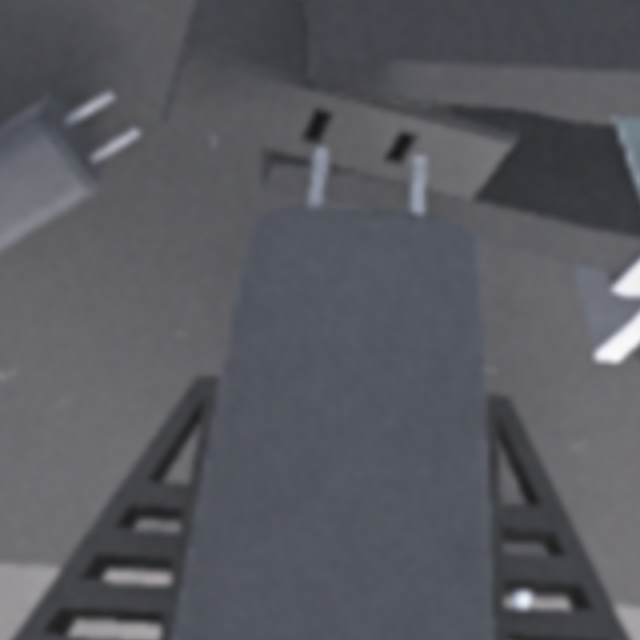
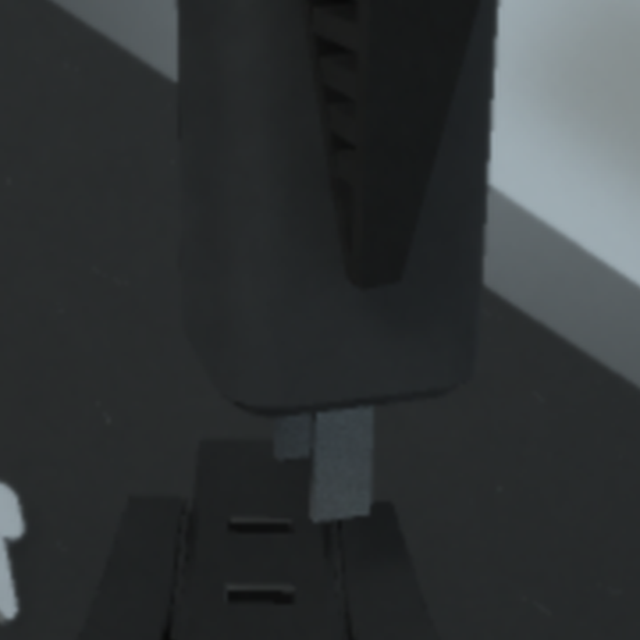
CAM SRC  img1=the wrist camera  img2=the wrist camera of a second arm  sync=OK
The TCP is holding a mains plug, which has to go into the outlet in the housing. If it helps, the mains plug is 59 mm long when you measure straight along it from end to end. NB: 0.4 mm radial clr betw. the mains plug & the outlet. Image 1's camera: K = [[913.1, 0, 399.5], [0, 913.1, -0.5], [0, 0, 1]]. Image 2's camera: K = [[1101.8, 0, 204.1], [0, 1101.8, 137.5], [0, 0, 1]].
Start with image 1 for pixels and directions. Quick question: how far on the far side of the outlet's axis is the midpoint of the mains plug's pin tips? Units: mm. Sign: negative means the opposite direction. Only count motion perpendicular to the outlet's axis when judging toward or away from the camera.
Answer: -6.3

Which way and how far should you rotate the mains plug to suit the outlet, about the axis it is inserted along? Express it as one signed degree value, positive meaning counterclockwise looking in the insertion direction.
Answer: -16°

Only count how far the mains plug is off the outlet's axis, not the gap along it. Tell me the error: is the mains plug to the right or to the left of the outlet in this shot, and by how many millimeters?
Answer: To the right, 1.8 millimeters
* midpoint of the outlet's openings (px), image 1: (359, 138)
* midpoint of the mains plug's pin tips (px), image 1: (369, 164)
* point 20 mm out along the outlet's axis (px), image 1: (348, 260)
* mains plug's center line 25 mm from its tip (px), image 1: (356, 344)
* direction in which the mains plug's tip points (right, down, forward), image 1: [0.04, -0.67, 0.74]
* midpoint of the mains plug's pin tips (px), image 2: (319, 485)
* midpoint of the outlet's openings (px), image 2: (260, 558)
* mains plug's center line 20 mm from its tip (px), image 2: (323, 318)
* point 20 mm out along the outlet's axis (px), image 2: (261, 397)
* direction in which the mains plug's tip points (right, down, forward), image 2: [0.01, 0.97, 0.24]
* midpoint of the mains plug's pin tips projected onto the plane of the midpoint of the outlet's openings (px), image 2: (318, 559)
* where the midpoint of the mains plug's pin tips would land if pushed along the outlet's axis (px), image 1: (373, 110)

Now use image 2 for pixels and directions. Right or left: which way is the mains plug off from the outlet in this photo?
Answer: It's off to the right.
